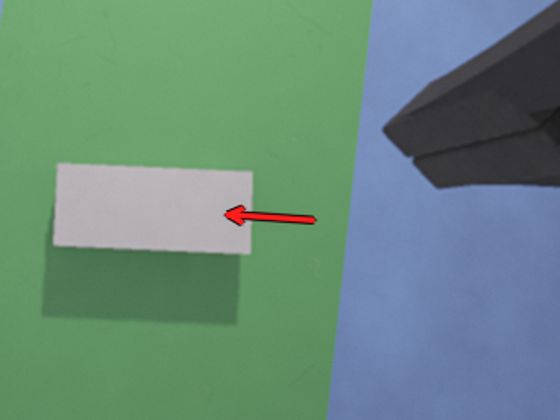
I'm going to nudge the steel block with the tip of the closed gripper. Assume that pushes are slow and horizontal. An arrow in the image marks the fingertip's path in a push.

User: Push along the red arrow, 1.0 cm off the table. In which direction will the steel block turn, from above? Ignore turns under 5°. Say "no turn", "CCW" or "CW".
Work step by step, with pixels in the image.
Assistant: The push goes from (312, 220) to (228, 214).
In the image, it goes mostly left.
The center of mass is at (152, 209).
The push's line passes through the center of mass.
Pushing left, through the center of mass, slides it with almost no turn.
Answer: no turn
